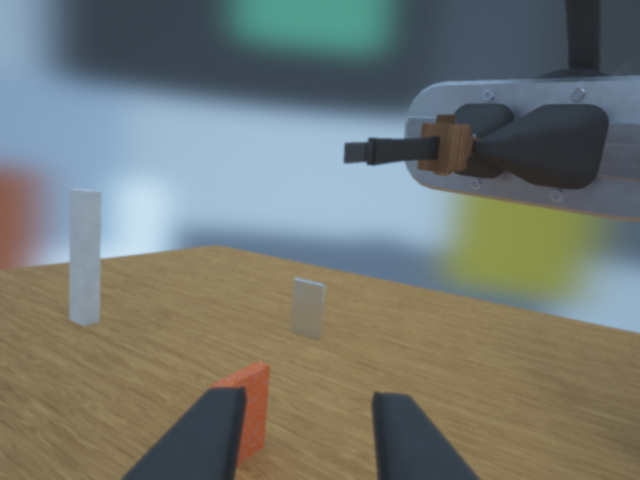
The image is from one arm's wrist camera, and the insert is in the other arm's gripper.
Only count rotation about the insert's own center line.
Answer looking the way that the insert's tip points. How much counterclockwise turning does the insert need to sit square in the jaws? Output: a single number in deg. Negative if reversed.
0
